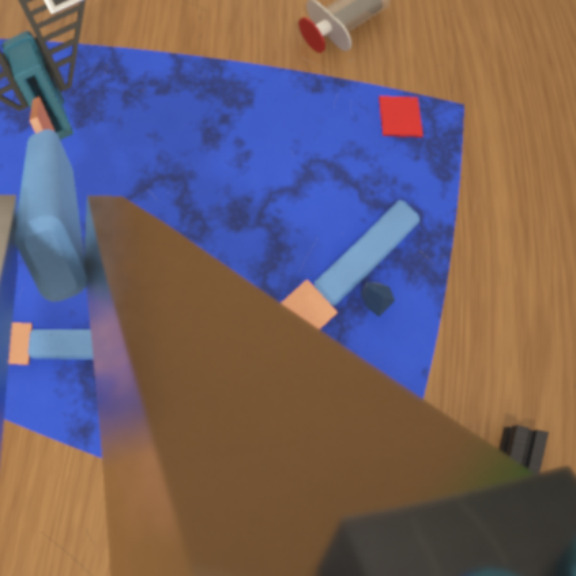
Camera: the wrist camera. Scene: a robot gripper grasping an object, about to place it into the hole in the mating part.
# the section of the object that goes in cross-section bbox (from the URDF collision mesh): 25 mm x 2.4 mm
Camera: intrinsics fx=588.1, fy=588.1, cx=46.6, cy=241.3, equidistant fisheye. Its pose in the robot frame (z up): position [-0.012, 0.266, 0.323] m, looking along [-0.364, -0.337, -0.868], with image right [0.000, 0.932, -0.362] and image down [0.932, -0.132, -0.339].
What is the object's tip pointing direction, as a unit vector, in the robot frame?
[-0.70, -0.25, -0.66]

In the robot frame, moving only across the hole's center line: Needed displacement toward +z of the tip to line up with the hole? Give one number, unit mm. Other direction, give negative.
3.8

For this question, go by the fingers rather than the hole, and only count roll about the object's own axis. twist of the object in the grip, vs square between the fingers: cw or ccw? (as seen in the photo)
ccw

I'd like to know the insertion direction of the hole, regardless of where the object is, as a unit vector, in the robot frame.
[-0.87, -0.31, -0.39]

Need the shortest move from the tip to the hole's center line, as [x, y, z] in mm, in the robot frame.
[-1.9, 0.6, 3.8]

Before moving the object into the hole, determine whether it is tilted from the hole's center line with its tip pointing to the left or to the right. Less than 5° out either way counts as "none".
none

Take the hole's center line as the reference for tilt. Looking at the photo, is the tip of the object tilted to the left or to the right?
To the right.

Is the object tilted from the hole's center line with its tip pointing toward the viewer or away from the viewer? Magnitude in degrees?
18° away

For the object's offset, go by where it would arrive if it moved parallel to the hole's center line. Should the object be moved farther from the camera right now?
No

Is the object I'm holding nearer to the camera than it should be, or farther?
It's farther than it should be.

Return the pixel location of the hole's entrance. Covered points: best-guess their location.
(45, 106)

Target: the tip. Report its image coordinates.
(50, 125)

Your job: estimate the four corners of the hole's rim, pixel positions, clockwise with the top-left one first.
(26, 80), (34, 76), (63, 131), (54, 135)

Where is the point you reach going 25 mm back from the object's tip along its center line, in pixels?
(50, 141)

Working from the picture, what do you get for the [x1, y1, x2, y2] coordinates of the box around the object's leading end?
[38, 100, 62, 148]

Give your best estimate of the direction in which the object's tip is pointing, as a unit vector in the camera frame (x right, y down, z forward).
[0.00, -0.40, 0.92]

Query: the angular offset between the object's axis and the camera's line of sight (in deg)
12

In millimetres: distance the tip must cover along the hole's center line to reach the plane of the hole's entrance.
7.2 mm

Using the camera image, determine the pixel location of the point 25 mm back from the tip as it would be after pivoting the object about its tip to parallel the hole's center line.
(61, 160)

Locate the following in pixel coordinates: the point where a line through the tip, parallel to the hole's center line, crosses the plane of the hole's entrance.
(47, 116)
